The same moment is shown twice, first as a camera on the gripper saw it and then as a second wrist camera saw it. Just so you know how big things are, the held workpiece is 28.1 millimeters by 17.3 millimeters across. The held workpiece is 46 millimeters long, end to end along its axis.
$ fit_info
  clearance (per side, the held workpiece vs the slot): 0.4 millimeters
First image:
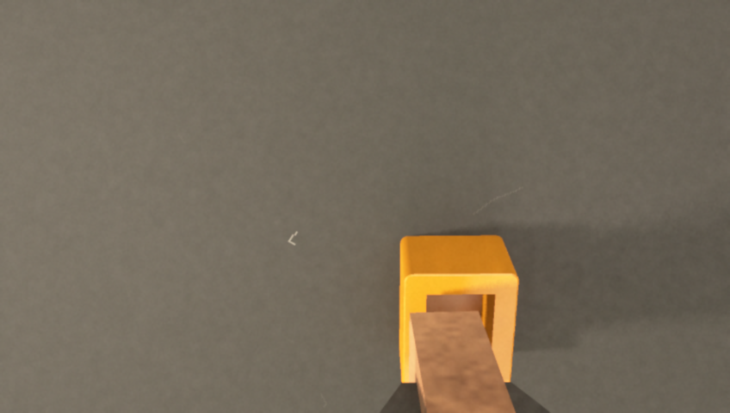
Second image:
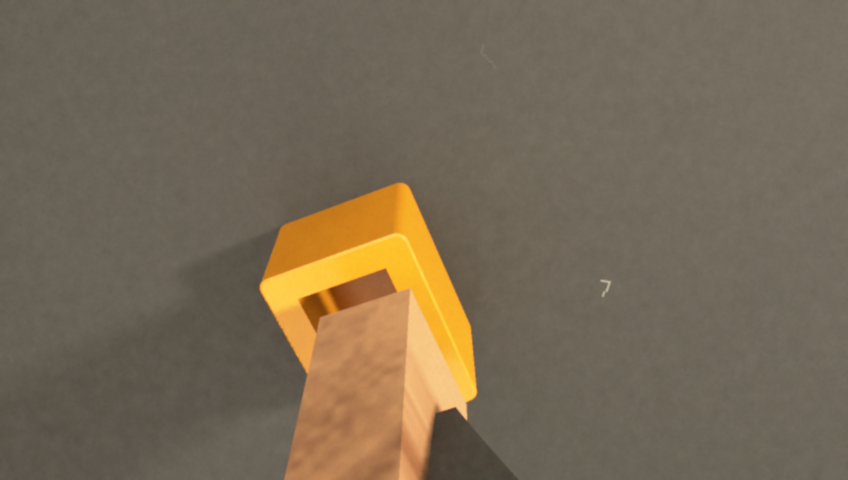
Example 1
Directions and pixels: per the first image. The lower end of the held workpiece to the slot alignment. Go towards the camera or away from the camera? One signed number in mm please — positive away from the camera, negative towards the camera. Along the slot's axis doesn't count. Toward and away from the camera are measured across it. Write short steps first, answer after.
The first image: tip at (442, 359), slot at (458, 341)
The second image: tip at (395, 360), slot at (371, 343)
Let g be the gap along the axis, d the offset away from the first image's camera, and s the offset to the right in the first image
s ≈ -5.1 mm
In the first image it looks 3.7 mm out along the axis: 0.56 g + 0.83 d + 0.02 s = 3.7
In the second image it looks 2.7 mm out along the axis: 0.57 g - 0.64 d + 0.52 s = 2.7
Solving: g = 8.3 mm, d = -1.0 mm
Final answer: +1.0
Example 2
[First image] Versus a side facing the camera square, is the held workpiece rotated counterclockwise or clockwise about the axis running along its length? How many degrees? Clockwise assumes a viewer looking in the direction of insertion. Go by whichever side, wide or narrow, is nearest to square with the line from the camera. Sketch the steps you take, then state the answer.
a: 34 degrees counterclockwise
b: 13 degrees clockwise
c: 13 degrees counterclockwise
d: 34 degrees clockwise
Across its tip, its midline runs from (408, 359) to (475, 358)
Square to the camera, that would run from (409, 366) to (475, 351)
So it's rolled about 13° clockwise
Final answer: b
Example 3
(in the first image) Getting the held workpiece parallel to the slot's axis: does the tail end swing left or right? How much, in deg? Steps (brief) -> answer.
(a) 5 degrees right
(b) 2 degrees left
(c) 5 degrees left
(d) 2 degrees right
Tip at (442, 359)
20 mm back along its center line: (453, 406)
If it were straight, that would be at (450, 409)
The difference has a component of 3.5 px right
At about 4.31 px/mm, that's 3.5 / 4.31 = 0.8 mm
Its tail end leans asin(0.8 / 20) = 2° that way, so its tip points left
Final answer: b
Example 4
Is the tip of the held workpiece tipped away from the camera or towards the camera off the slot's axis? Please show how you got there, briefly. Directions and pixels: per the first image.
If it were straight, the held workpiece would be seen about 35° from end-on
It's seen about 34° from end-on
Its tail end leans 35 - 34 = 1° towards the camera, so its tip points away from the camera
Final answer: Away
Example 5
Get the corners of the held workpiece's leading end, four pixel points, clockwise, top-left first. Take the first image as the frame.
(409, 311), (478, 310), (473, 403), (408, 405)
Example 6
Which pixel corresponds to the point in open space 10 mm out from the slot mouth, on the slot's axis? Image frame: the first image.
(463, 363)
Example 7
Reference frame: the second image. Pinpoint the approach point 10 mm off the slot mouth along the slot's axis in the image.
(368, 374)
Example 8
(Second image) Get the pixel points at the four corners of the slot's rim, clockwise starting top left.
(297, 299), (385, 268), (442, 385), (359, 412)
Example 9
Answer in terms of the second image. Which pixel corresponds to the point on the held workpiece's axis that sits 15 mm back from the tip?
(391, 416)
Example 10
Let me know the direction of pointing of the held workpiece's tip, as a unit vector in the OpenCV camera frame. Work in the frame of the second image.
[0.02, -0.50, 0.87]
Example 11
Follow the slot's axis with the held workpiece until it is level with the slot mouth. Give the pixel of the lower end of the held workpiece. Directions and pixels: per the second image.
(396, 335)
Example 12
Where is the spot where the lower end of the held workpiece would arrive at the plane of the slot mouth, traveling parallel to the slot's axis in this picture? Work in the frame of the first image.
(439, 341)
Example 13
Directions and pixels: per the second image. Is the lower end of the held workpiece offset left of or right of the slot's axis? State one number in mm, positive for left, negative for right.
-4.7
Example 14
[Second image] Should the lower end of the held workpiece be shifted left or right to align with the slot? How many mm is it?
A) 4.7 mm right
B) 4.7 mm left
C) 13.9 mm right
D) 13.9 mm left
B
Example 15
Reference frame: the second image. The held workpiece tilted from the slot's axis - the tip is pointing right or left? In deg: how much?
1 degree right
